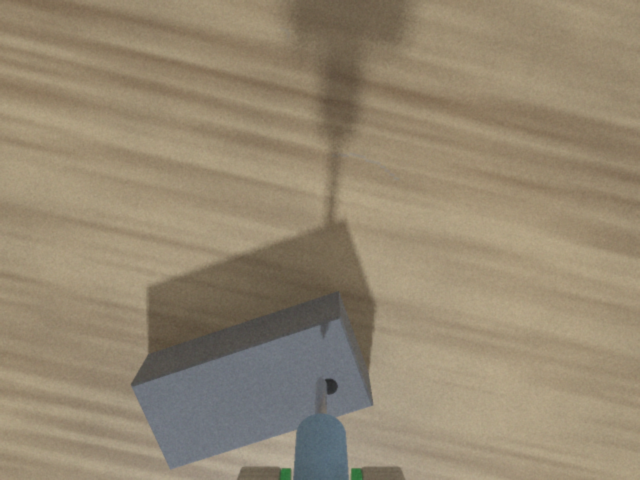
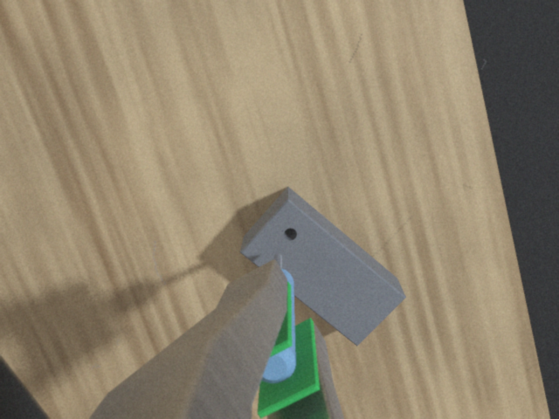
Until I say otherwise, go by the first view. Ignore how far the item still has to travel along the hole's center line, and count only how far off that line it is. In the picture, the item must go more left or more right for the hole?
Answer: More right
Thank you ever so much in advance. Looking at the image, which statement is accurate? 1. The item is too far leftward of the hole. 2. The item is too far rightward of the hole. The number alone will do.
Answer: 1
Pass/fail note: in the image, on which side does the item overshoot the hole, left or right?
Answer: Left
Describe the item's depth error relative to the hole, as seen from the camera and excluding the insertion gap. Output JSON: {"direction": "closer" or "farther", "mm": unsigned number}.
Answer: {"direction": "closer", "mm": 6.1}
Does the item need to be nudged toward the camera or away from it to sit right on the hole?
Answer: Away from it
